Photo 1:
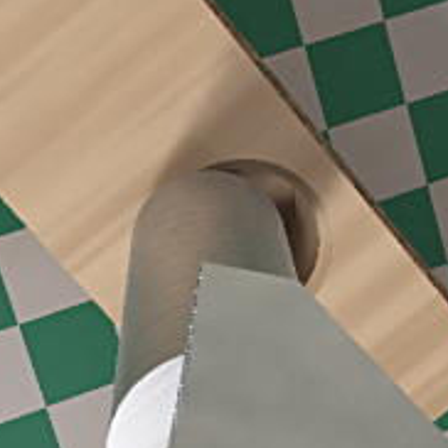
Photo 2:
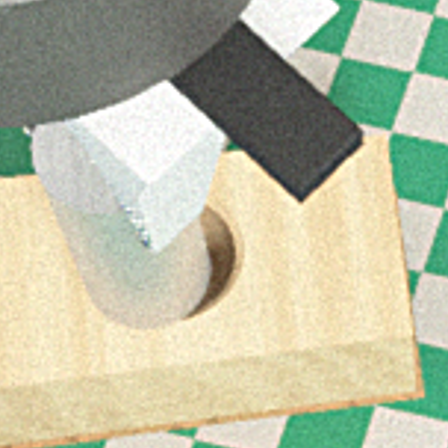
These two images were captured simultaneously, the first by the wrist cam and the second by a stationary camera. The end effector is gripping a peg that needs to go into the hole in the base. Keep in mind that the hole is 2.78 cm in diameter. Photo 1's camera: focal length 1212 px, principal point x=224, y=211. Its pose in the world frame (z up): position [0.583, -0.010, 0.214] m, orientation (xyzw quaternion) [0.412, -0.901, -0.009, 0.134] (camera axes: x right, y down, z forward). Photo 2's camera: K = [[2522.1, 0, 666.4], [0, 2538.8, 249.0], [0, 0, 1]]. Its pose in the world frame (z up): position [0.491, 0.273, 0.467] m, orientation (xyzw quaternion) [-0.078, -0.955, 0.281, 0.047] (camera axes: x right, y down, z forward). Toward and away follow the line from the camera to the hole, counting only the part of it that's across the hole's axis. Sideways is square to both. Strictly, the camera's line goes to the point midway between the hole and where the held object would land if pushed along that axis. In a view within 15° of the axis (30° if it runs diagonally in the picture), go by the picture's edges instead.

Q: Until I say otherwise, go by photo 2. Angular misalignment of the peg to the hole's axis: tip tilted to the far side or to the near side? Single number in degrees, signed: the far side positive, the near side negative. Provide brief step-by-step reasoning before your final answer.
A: Tip at x=147, y=269
30 mm back along its center line: x=131, y=223
If it were straight, that would be at x=129, y=210
The difference has a component of 12.7 px to the near side
At about 4.57 px/mm, that's 12.7 / 4.57 = 2.8 mm
Its tail end leans asin(2.8 / 30) = 5° that way, so its tip points to the far side
Final answer: +5

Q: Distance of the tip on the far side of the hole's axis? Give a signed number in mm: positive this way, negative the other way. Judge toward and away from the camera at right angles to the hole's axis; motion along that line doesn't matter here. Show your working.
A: Photo 2: tip at x=147, y=269, hole at x=169, y=252
Photo 1: tip at x=208, y=244, hole at x=242, y=248
Let g be the gap along the axis, d the offset away from photo 2's camera, and s the offset to the right in photo 2
s ≈ -5.4 mm
In photo 2 it looks -2.4 mm out along the axis: 0.41 g + 0.91 d + 0.01 s = -2.4
In photo 1 it looks -3.1 mm out along the axis: 0.29 g - 0.39 d + 0.87 s = -3.1
Solving: g = 1.3 mm, d = -3.2 mm
Final answer: -3.2
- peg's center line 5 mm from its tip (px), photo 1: x=209, y=253
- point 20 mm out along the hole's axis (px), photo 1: x=258, y=281
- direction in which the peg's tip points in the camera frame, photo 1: [-0.04, -0.30, 0.95]
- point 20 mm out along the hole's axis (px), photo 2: x=158, y=213
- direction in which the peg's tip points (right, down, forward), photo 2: [-0.09, 0.31, 0.95]
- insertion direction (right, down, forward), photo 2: [-0.07, 0.40, 0.92]
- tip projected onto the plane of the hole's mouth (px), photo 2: x=147, y=272
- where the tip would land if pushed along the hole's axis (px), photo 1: x=207, y=242
